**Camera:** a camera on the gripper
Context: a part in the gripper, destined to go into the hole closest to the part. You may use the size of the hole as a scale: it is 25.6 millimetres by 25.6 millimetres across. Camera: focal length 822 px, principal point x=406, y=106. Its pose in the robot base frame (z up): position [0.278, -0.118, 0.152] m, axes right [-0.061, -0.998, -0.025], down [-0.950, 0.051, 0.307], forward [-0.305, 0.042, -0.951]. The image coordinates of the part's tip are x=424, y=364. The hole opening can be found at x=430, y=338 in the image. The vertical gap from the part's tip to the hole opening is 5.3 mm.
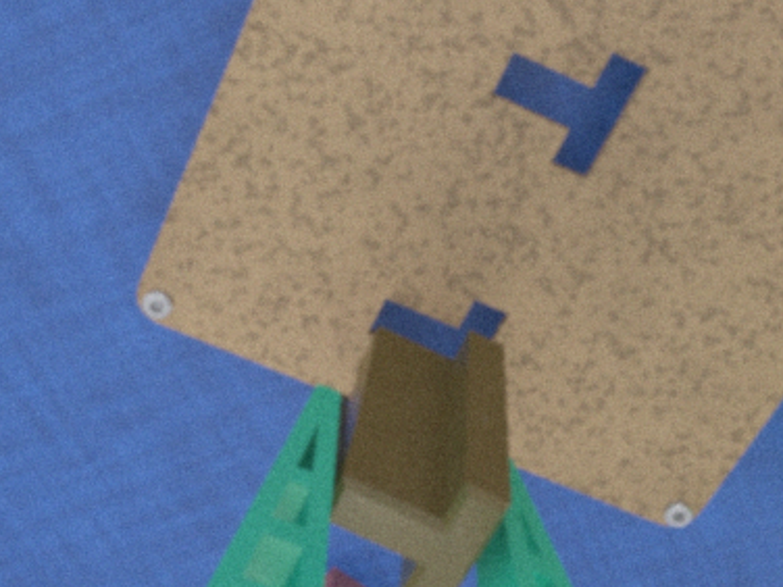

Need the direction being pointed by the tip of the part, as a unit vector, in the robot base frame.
[-0.06, -0.06, -1.00]

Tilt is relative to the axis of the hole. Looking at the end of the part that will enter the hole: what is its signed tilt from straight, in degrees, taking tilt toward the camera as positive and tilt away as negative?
-3°

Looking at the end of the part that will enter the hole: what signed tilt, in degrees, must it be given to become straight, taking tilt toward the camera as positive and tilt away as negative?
3°

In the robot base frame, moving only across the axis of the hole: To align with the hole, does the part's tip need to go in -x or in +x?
+x

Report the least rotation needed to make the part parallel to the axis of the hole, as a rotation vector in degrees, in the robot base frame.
[4, -3, 0]

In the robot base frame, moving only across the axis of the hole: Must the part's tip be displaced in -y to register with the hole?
Yes

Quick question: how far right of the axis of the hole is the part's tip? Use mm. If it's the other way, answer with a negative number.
-1.3

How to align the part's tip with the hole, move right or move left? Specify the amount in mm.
1.3 mm right

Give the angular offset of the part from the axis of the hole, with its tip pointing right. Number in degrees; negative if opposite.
4

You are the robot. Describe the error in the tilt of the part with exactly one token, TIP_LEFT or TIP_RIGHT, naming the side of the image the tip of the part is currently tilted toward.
TIP_RIGHT

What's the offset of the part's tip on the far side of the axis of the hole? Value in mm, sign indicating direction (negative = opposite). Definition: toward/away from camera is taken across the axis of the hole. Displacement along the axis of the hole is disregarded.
3.0

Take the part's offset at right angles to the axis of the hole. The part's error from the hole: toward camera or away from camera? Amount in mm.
Away from camera, 3.0 mm.
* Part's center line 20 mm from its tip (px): x=416, y=423
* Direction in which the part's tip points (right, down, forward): [0.09, -0.25, 0.96]
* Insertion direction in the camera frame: [0.02, -0.31, 0.95]
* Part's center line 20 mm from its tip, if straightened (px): x=423, y=428
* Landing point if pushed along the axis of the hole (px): x=424, y=349
